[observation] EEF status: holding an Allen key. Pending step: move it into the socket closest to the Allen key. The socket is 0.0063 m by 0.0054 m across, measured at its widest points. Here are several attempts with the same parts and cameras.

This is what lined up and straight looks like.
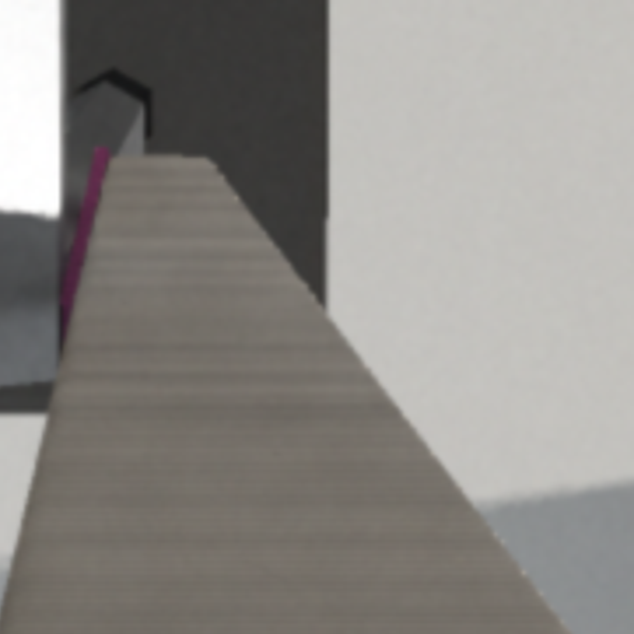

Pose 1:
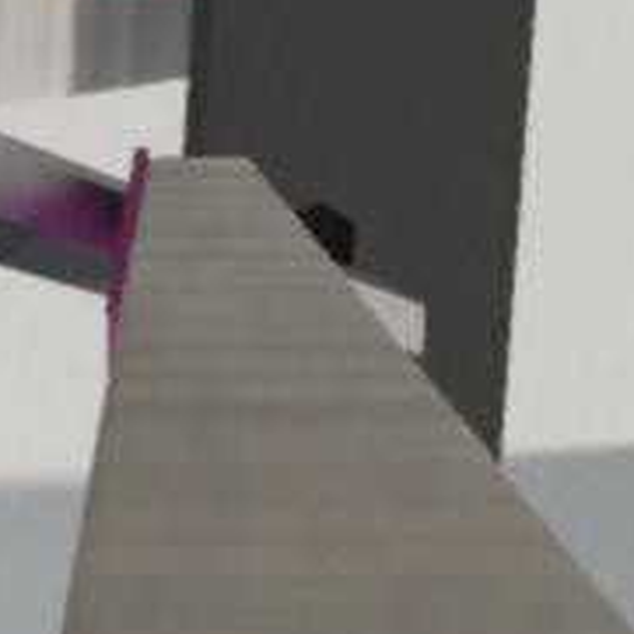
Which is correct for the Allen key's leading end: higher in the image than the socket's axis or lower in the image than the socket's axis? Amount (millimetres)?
1.6 mm lower
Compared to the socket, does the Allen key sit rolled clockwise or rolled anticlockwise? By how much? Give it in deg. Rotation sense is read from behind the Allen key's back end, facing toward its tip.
4 deg anticlockwise
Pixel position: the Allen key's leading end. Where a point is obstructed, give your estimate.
x=386, y=330
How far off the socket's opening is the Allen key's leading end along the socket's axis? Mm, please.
Can't tell exactly from nearly end-on: probably 17 to 37 mm. A look from the side would settle it.

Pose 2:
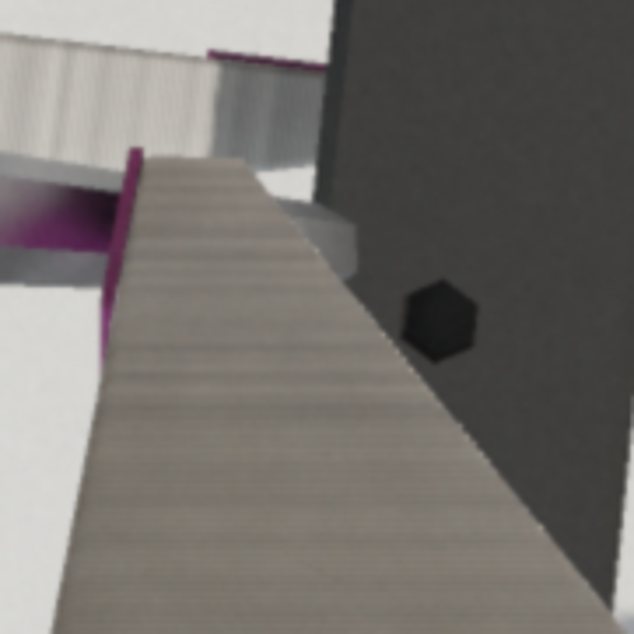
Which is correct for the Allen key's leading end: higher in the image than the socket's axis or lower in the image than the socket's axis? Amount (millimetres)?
6.1 mm higher
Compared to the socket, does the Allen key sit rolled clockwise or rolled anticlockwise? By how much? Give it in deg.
8 deg anticlockwise
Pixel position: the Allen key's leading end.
x=318, y=249
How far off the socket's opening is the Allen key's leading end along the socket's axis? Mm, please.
Can't tell exactly from nearly end-on: probably 14 to 34 mm. A look from the side would settle it.

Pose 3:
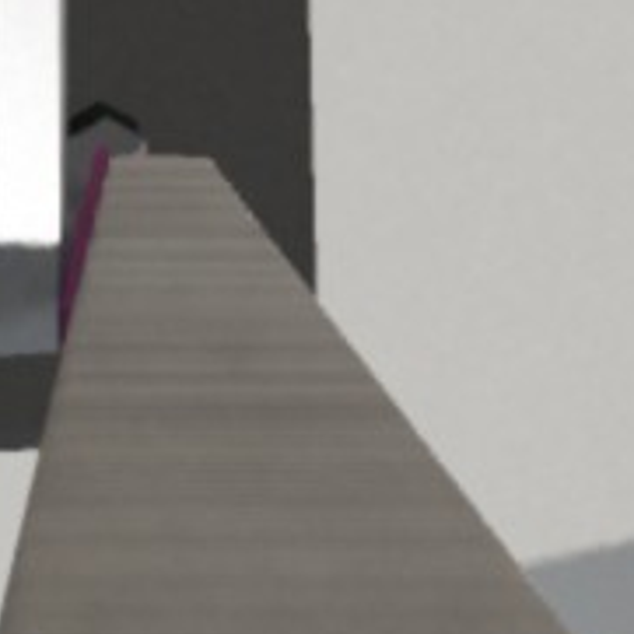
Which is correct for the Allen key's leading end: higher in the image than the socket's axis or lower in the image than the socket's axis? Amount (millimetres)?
0.5 mm lower
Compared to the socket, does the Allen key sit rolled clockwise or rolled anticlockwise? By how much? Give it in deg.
2 deg clockwise
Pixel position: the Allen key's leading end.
x=106, y=162
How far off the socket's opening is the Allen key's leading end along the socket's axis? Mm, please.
Can't tell exactly from nearly end-on: probably 2 to 21 mm. A look from the side would settle it.

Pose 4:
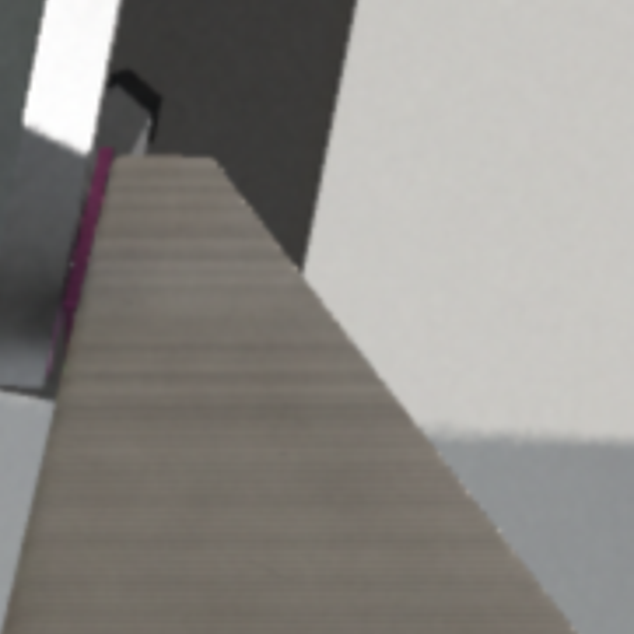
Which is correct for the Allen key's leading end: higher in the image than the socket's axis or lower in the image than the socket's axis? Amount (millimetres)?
0.0 mm
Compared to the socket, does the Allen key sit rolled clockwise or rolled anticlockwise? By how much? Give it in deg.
0 deg
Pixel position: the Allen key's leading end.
x=108, y=129
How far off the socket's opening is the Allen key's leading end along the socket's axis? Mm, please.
Can't tell exactly from nearly end-on: probably 4 to 22 mm. A look from the side would settle it.

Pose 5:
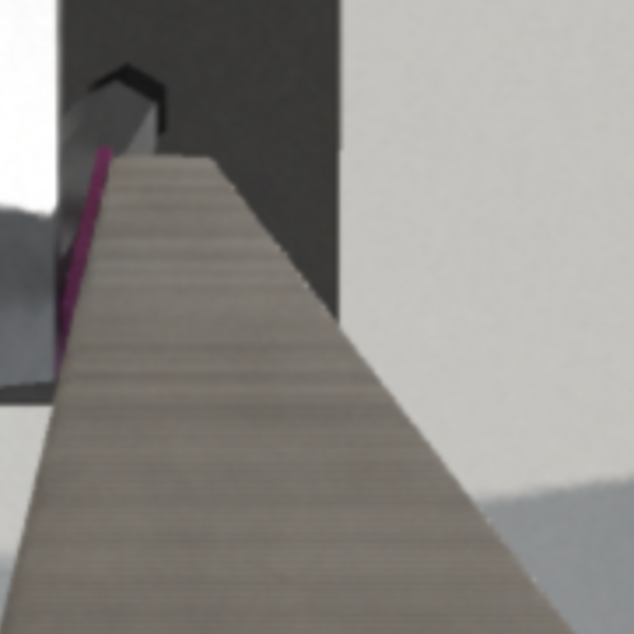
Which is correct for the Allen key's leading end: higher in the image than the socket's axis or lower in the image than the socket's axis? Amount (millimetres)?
0.0 mm
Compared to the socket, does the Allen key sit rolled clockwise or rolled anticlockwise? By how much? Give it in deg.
0 deg
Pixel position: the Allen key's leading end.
x=115, y=125
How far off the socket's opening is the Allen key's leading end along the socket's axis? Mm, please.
Can't tell exactly from nearly end-on: probably 3 to 21 mm. A look from the side would settle it.

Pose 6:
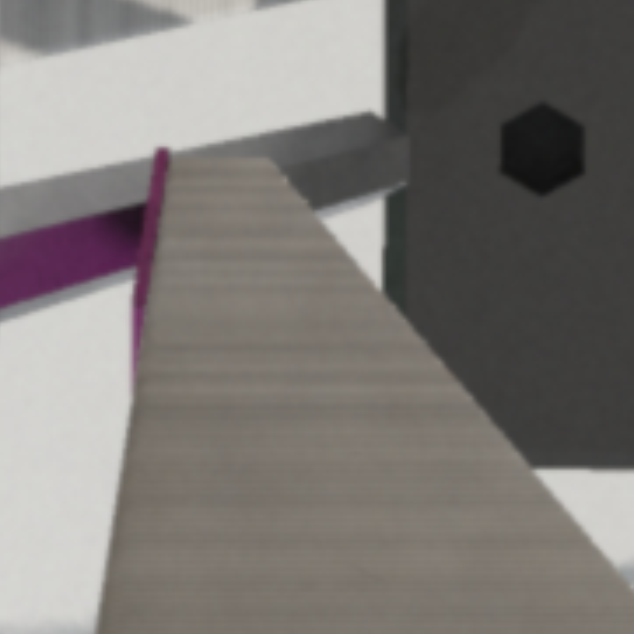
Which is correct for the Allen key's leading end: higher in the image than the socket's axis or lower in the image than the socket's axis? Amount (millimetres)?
0.3 mm lower
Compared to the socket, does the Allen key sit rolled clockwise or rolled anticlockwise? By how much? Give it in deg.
0 deg
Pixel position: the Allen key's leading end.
x=371, y=157
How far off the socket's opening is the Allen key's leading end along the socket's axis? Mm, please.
Can't tell exactly from nearly end-on: probably 0 to 13 mm. A look from the side would settle it.

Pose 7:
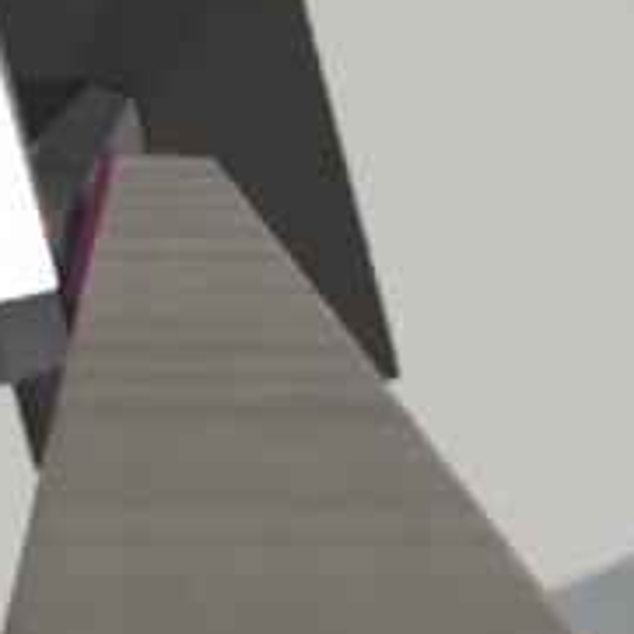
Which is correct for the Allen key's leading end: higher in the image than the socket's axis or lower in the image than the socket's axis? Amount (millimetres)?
0.0 mm
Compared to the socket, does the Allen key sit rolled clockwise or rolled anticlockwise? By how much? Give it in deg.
0 deg
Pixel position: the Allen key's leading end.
x=100, y=127
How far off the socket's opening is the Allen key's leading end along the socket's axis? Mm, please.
Can't tell exactly from nearly end-on: probably 0 to 11 mm. A look from the side would settle it.
